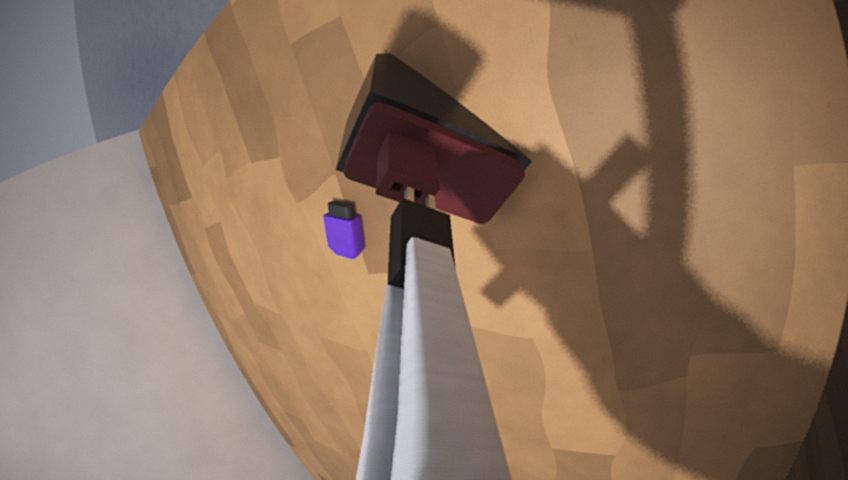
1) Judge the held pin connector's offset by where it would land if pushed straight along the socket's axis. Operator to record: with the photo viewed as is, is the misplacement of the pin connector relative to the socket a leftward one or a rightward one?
Rightward
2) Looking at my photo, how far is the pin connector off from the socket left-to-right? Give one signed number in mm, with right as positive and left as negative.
+4.3 mm
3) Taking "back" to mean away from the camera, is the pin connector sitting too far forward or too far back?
too far forward
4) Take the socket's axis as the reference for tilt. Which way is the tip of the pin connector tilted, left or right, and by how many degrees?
Right, 2 degrees
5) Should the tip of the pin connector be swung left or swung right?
It should be swung left.
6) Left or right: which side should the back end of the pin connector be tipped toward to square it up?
Right
